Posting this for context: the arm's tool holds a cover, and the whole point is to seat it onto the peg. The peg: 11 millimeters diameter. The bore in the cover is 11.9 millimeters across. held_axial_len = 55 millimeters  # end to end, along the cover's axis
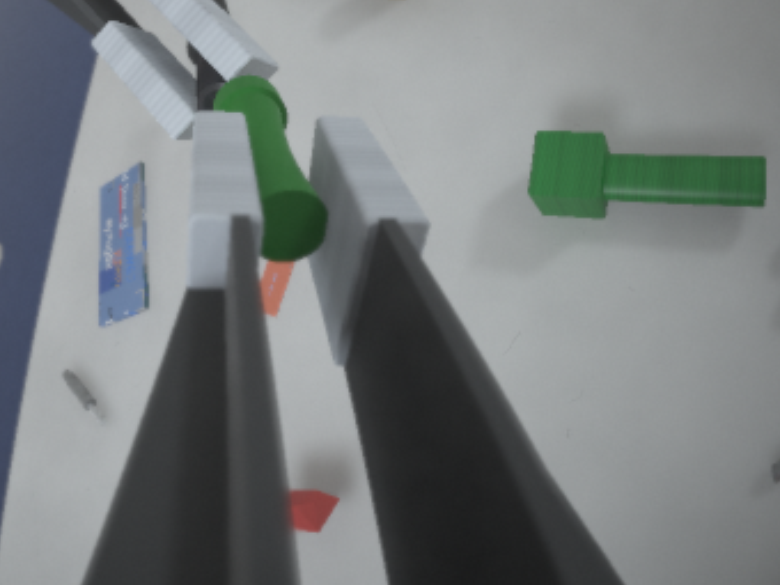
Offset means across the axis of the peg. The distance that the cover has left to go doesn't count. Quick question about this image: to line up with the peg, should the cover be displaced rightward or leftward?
It should be displaced leftward.

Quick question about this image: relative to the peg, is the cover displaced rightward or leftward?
It's displaced rightward.

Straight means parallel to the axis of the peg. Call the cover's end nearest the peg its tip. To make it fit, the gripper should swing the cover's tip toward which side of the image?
Right

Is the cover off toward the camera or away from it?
away
